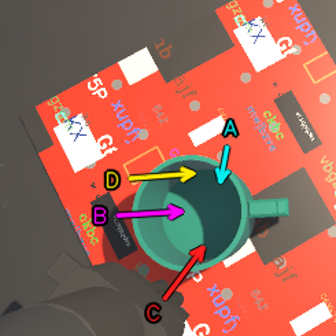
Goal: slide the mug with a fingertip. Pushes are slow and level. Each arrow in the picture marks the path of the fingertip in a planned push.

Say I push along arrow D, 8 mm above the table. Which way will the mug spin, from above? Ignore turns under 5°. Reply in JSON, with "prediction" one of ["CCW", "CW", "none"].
{"prediction": "CW"}
